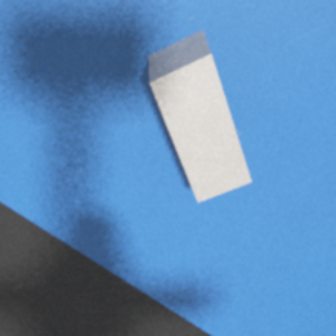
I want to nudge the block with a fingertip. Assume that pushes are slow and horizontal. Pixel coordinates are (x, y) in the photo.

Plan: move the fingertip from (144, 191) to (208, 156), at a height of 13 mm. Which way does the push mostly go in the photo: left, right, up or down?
right

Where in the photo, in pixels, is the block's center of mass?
(200, 119)

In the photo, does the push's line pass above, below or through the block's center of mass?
Below it

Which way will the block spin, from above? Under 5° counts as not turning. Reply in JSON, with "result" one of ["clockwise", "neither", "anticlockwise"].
{"result": "anticlockwise"}
